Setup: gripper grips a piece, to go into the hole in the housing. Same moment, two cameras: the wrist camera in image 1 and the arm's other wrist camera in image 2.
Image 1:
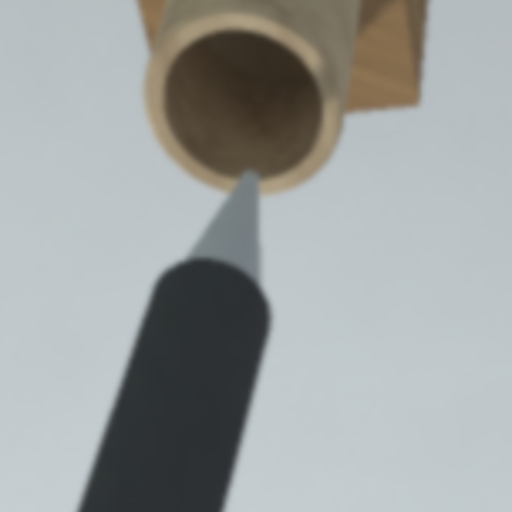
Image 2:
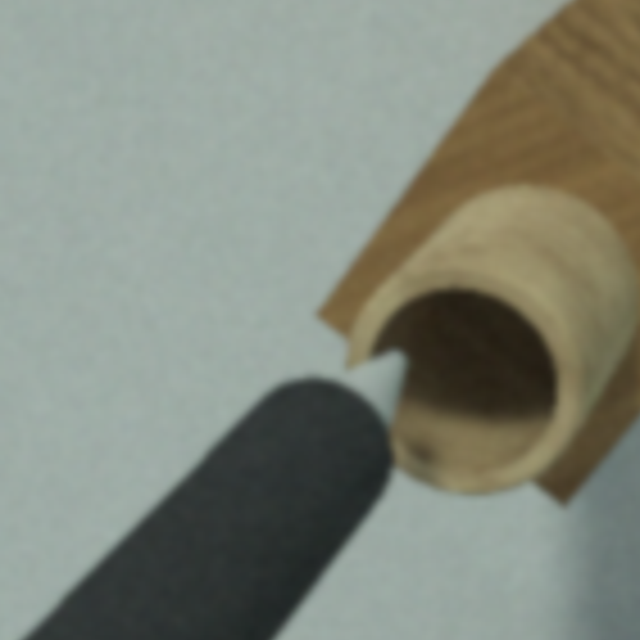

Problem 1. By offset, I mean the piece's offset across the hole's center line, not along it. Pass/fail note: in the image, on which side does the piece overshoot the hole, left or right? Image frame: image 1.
Right
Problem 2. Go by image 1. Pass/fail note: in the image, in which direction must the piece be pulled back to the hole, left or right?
Left
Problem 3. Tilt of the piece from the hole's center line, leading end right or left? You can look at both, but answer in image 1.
Right
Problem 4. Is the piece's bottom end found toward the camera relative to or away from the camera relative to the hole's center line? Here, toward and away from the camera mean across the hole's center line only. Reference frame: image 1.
Away
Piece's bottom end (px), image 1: x=250, y=178
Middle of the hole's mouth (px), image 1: x=243, y=107
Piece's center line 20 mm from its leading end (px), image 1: x=210, y=312
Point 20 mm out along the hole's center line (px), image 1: x=215, y=234
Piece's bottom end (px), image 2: x=395, y=362
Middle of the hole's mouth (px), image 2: x=462, y=382
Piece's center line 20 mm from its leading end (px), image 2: x=317, y=452
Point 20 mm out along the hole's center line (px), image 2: x=384, y=482
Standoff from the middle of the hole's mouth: 4.0 mm
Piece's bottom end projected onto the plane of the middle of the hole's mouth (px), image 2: x=410, y=345
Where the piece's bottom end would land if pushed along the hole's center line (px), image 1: x=255, y=155
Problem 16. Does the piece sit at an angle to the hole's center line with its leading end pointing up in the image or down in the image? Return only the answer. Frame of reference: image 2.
Down
